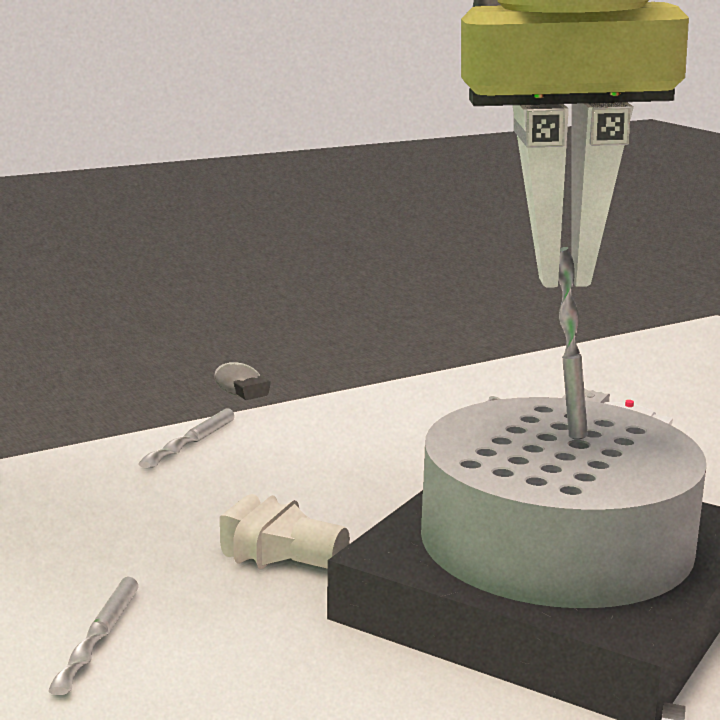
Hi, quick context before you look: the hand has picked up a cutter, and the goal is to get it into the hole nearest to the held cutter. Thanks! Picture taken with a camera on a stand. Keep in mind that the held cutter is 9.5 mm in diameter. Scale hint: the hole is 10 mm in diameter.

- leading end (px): (578, 436)
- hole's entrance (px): (579, 444)
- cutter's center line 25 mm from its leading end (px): (574, 389)
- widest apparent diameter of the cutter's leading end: 15 px
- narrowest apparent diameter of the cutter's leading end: 5 px
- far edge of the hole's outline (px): (579, 440)
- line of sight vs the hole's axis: 67°
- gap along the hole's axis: 3.1 mm
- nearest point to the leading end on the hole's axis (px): (579, 438)
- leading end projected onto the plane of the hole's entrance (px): (577, 442)
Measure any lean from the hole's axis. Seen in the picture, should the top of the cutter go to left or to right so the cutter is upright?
right
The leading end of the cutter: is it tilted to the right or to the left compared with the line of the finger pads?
right
